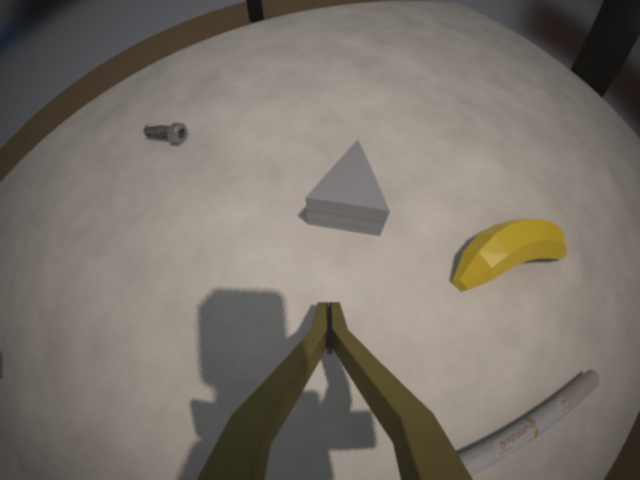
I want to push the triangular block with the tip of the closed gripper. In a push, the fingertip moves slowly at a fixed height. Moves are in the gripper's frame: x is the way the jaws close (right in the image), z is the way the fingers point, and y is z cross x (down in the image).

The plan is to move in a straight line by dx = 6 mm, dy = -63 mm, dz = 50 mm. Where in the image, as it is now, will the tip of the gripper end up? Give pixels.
(337, 181)

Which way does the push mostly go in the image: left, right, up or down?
up

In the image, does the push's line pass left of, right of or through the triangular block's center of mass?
Left of it

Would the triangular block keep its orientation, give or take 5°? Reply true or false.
false

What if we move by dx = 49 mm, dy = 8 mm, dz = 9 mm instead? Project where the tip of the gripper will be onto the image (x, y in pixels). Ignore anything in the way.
(414, 313)

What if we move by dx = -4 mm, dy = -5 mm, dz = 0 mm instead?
(320, 301)

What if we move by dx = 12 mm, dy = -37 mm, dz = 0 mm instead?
(355, 238)

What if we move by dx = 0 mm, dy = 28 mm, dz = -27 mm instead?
(328, 388)

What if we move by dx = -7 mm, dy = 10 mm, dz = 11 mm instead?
(316, 317)
